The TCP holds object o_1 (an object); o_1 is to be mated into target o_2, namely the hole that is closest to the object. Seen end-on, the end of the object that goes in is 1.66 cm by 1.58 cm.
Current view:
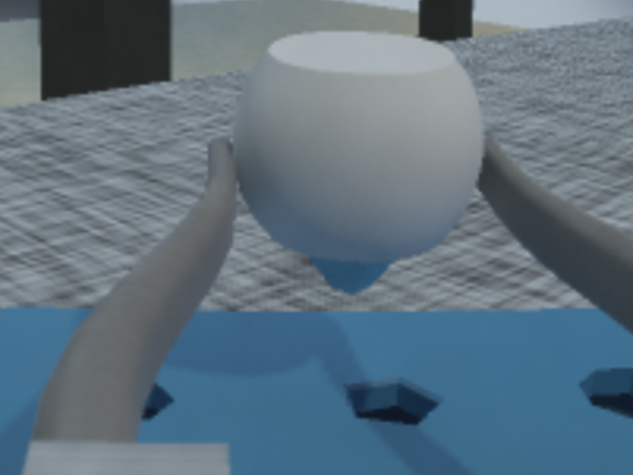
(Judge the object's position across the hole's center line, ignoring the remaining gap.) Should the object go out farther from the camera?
Yes
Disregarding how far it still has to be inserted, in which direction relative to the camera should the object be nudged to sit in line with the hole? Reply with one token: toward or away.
away
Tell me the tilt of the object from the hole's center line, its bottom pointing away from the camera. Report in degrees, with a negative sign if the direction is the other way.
+4
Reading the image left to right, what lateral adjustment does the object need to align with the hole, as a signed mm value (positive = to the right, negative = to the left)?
+9 mm
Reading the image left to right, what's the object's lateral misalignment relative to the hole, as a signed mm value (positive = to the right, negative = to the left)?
-9 mm
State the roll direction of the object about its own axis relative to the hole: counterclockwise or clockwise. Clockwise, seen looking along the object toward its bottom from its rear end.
Clockwise
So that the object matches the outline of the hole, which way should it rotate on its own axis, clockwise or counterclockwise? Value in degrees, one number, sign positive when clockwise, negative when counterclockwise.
-12
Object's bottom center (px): [350, 285]
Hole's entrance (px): [391, 400]
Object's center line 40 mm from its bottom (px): [361, 69]
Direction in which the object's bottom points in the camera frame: [0.01, 0.94, 0.33]
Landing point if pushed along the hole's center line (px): [341, 401]
